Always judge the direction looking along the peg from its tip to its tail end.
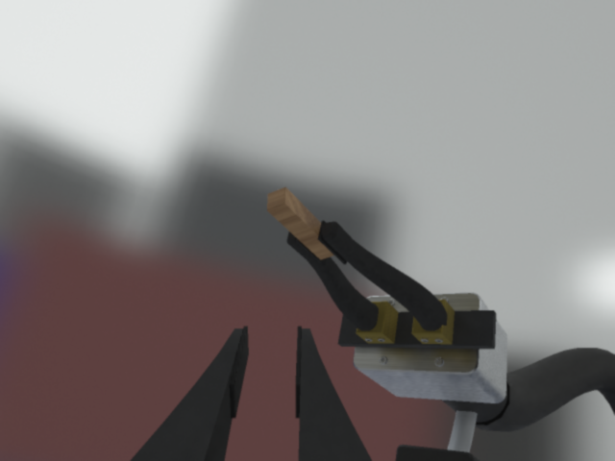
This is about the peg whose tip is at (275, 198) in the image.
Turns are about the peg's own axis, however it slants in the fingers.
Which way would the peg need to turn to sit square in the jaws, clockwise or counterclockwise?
Clockwise
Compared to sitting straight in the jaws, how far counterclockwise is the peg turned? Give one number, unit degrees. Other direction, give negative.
13.5
